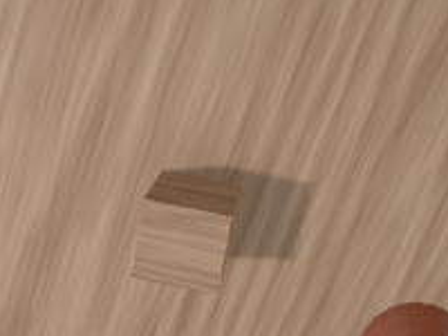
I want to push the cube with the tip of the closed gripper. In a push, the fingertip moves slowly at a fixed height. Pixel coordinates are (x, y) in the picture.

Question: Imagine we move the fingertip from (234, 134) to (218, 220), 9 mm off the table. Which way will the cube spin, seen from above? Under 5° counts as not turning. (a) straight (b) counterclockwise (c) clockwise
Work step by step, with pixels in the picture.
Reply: In the picture, it goes mostly down.
The center of mass is at (188, 230). Projected to the push's height, it's at (192, 223).
The push's line passes right of the center of mass.
Pushing down, right of the center of mass, turns it clockwise.
Answer: c
